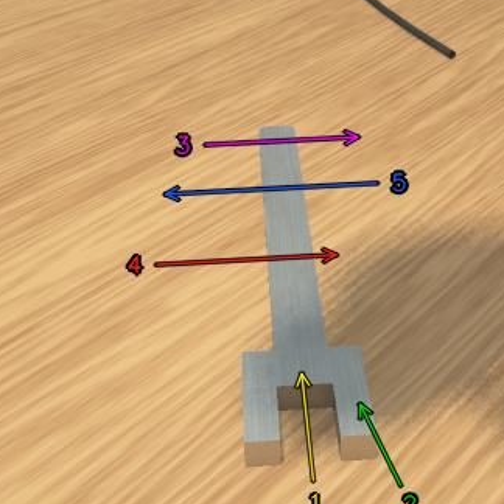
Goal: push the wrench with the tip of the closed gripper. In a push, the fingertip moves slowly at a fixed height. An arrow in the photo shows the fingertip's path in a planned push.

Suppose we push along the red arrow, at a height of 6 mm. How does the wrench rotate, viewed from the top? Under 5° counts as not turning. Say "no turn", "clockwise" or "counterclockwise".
clockwise
